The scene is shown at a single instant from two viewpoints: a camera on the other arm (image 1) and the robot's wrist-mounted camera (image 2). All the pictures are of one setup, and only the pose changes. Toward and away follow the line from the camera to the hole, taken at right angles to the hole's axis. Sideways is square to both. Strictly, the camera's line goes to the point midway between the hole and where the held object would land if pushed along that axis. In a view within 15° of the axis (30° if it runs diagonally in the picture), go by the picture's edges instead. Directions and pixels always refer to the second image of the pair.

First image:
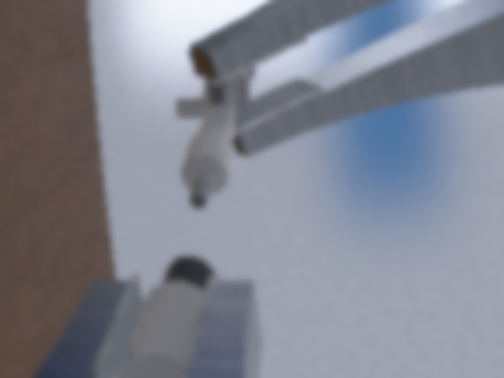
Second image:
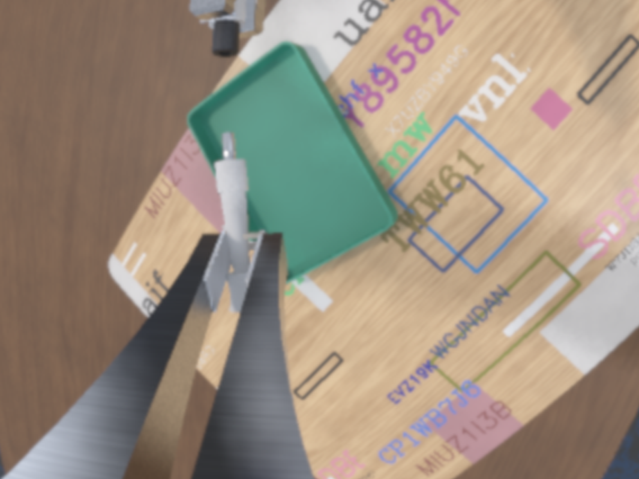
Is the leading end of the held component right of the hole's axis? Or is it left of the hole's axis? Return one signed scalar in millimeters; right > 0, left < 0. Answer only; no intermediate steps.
1.5

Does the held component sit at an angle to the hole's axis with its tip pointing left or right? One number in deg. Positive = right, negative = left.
-5

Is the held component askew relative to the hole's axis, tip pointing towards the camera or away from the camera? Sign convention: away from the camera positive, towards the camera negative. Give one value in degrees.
0

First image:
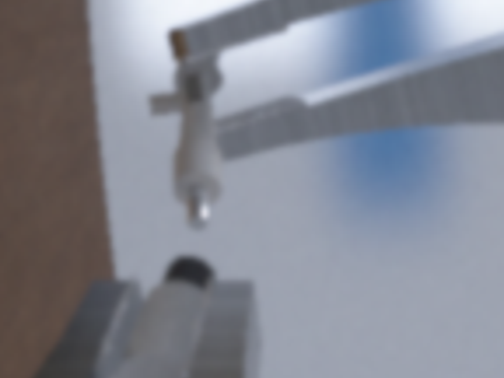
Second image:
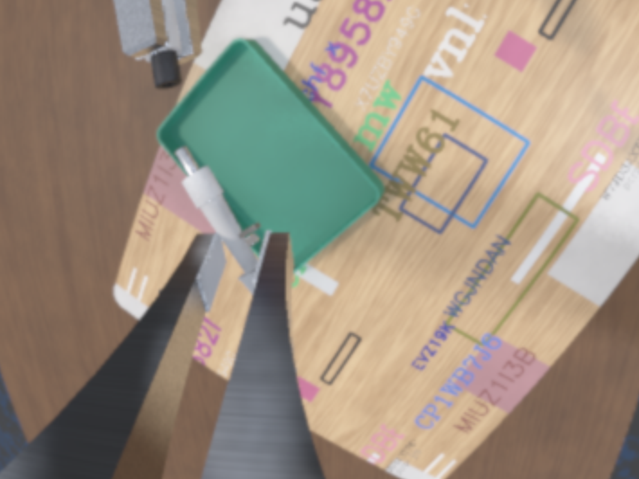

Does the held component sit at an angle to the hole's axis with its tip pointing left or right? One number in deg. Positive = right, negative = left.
-18

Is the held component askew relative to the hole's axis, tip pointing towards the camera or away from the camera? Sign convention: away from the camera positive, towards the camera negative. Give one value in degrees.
0

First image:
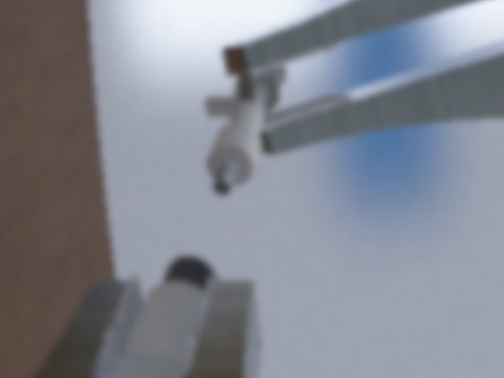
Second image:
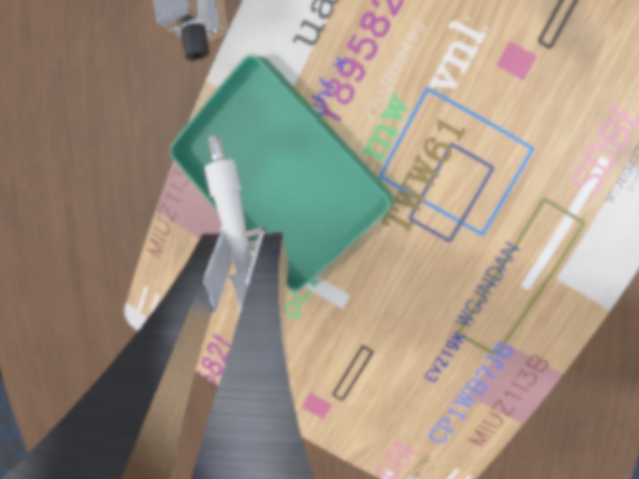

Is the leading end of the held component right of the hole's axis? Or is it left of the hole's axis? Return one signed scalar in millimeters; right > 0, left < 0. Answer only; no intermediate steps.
0.1

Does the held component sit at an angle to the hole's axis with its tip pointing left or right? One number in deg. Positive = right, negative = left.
0

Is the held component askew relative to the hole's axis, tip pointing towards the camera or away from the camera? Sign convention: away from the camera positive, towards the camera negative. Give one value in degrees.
0

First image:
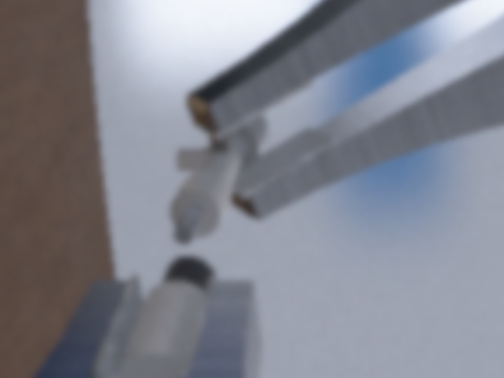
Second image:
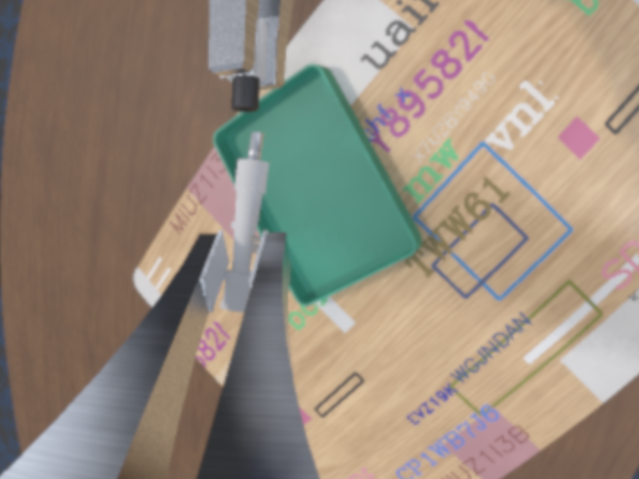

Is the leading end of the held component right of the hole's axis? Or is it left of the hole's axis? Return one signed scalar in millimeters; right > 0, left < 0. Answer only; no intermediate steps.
4.1

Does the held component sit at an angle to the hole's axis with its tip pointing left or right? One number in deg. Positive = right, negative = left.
7

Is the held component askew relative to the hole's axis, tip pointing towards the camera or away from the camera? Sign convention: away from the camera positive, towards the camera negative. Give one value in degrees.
-3

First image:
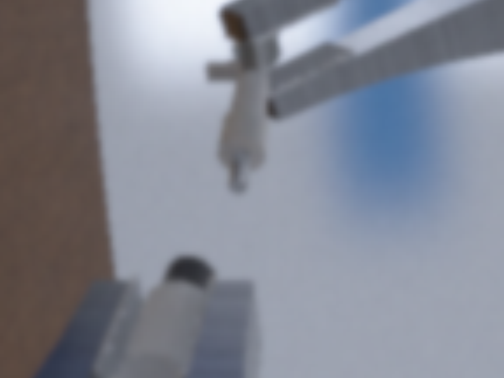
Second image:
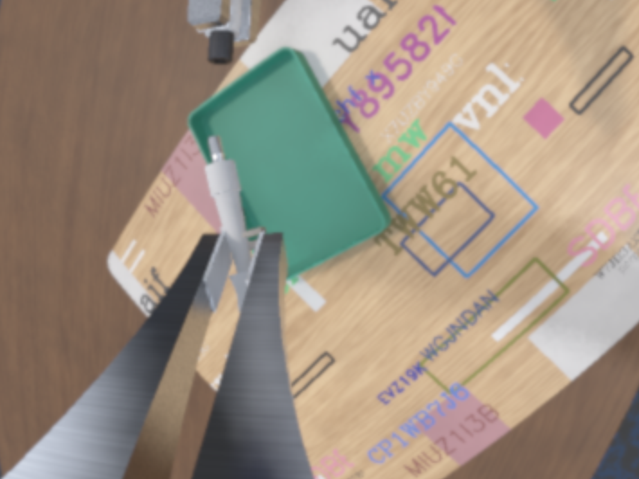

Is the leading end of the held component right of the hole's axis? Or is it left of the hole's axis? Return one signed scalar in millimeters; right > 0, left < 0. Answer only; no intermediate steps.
-0.7

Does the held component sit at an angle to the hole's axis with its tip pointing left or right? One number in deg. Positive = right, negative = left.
-14

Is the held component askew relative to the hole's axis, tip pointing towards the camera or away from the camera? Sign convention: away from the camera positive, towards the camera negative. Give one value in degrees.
5

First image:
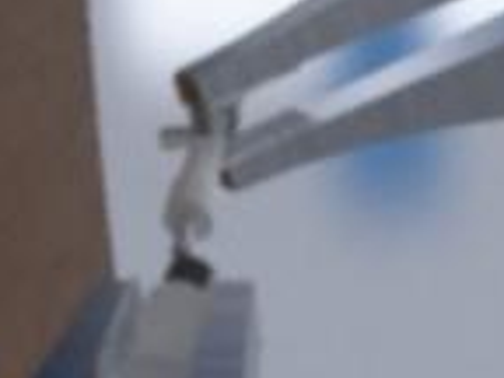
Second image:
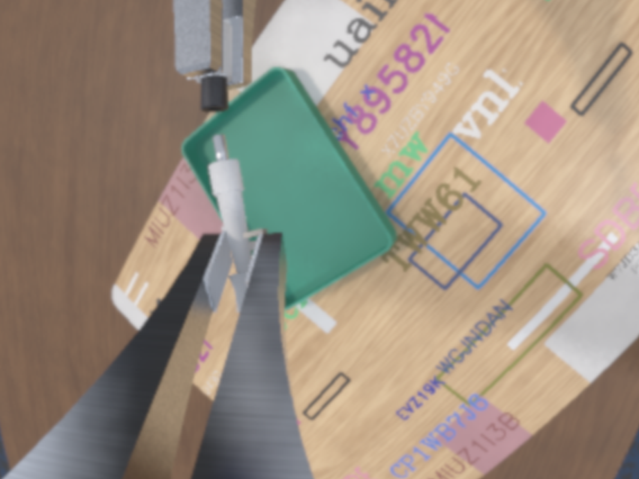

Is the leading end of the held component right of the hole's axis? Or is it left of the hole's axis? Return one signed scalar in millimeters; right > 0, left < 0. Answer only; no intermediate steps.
1.0

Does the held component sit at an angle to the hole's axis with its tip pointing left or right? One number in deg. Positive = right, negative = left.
-7
